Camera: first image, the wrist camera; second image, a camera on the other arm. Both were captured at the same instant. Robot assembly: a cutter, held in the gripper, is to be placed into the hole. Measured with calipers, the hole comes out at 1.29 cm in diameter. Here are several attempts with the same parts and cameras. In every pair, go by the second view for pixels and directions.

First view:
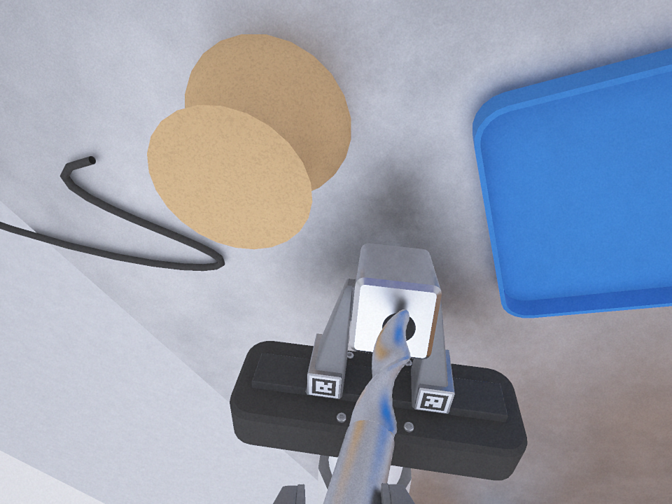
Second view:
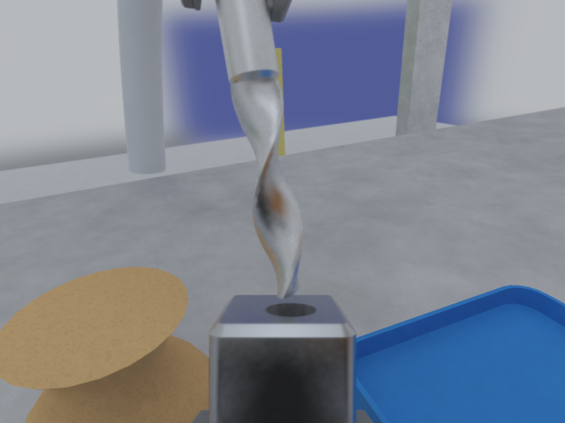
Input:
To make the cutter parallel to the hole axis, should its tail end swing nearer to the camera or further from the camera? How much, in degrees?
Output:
Further, 6 degrees

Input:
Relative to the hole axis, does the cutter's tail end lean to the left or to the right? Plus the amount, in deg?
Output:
Left, 9 degrees

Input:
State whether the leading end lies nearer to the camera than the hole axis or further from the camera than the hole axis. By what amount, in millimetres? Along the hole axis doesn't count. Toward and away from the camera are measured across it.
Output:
Further, 4.5 mm

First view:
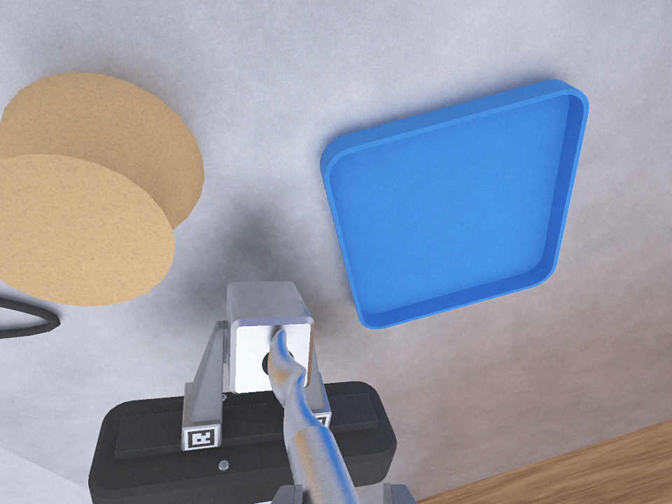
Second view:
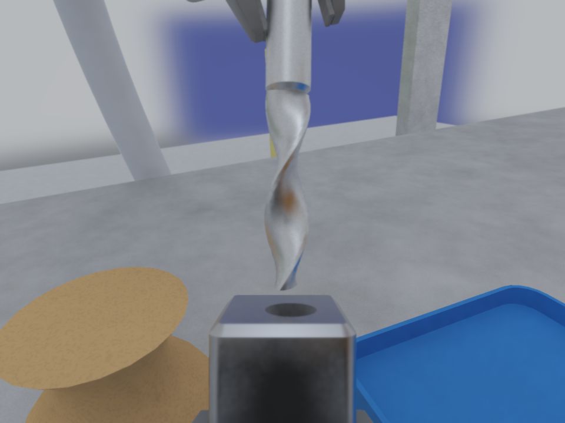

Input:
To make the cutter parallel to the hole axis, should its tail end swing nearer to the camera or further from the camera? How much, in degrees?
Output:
Further, 1 degree

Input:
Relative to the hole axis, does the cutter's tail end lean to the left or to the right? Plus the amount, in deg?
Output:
Right, 1 degree

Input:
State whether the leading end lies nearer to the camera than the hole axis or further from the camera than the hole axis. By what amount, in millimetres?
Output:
Further, 10.3 mm

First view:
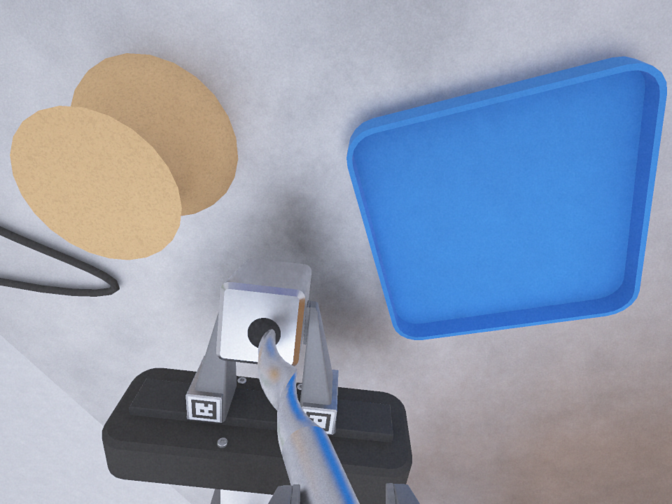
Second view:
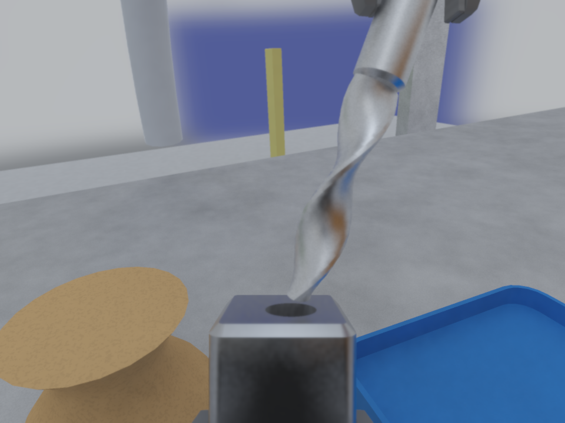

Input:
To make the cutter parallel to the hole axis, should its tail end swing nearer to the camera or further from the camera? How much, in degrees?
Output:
Further, 3 degrees

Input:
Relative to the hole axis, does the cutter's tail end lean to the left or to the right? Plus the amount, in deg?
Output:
Right, 20 degrees

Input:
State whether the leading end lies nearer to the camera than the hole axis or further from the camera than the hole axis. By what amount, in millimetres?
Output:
Nearer, 2.2 mm

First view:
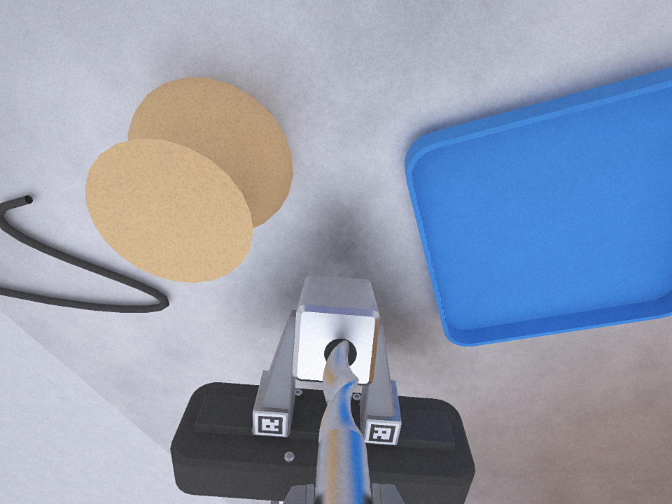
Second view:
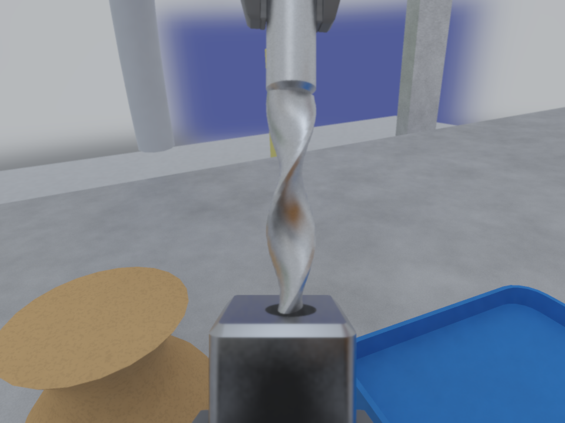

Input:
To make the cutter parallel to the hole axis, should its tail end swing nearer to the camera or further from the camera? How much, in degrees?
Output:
0 degrees

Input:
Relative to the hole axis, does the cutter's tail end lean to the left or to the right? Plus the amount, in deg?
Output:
0 degrees

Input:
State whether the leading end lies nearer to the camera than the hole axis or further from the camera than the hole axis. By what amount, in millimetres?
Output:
0.0 mm

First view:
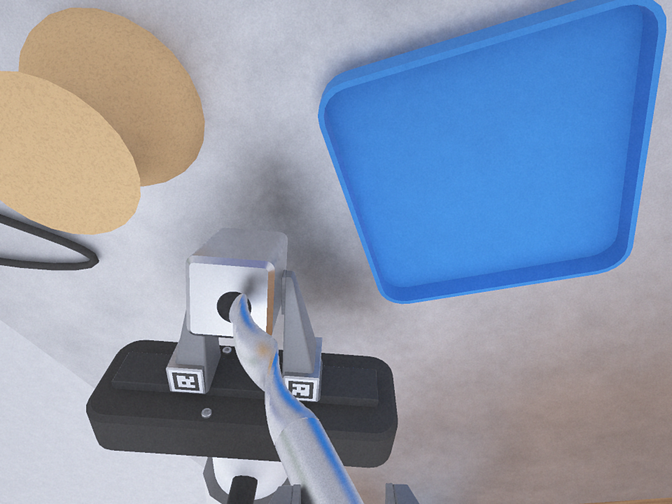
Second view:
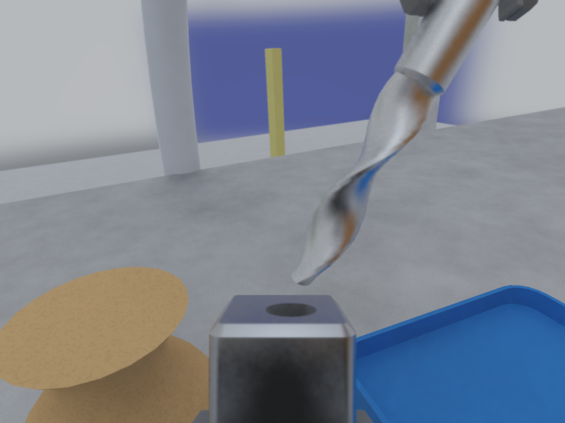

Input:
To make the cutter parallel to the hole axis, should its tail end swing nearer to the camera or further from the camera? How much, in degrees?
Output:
Further, 13 degrees

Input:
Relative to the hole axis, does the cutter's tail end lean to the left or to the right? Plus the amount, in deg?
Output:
Right, 29 degrees

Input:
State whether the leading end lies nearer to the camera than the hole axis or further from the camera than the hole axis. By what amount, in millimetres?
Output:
Further, 3.5 mm

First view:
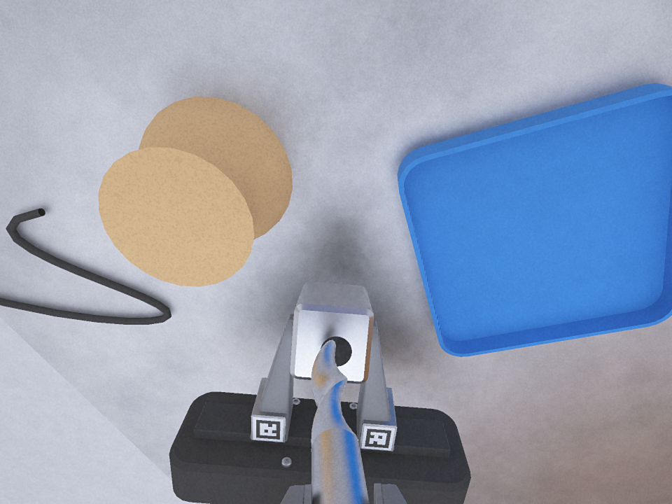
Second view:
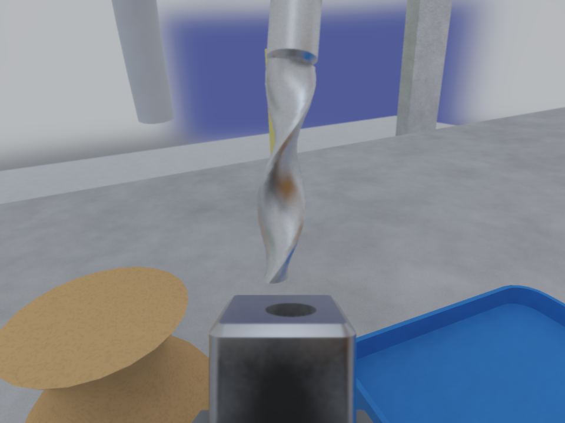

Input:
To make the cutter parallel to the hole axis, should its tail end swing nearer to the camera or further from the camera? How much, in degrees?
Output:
Further, 4 degrees

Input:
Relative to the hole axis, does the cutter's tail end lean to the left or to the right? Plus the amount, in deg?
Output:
Right, 4 degrees

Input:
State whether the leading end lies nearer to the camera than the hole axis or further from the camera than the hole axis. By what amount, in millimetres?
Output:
Further, 1.6 mm
